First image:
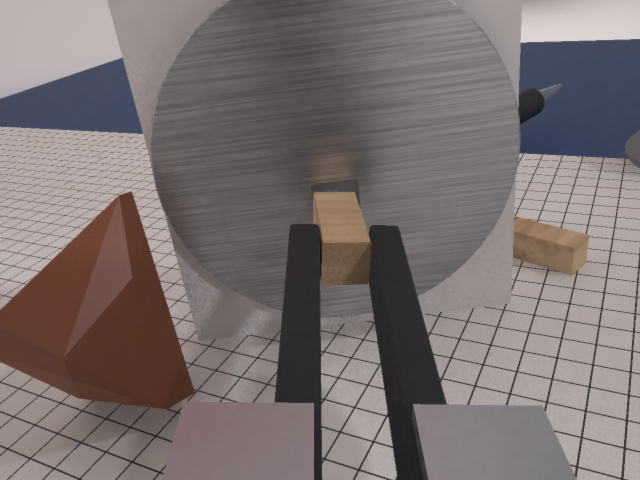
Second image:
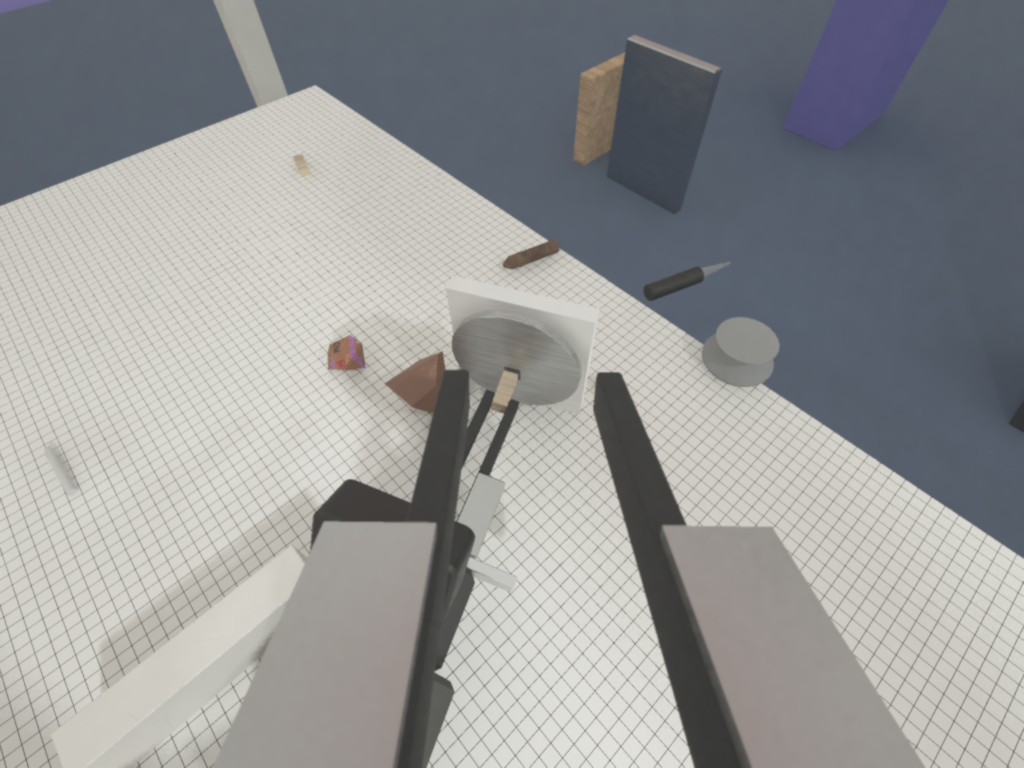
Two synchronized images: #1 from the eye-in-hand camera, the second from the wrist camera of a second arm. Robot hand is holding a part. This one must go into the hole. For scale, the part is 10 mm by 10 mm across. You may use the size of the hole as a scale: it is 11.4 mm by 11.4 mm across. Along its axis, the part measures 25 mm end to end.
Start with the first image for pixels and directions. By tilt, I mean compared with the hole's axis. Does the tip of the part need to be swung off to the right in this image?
Yes.
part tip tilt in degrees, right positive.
-2
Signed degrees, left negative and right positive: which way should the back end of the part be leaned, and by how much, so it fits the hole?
-2°
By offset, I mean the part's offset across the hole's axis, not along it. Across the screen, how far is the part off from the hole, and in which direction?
0.9 mm to the left
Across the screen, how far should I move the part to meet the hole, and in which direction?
0.9 mm to the right
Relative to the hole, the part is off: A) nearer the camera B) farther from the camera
B
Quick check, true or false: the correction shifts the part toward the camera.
True
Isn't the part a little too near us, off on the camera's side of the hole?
No
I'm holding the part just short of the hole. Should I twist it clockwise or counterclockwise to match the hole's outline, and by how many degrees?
Counterclockwise, 8 degrees.
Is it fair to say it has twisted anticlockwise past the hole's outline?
No
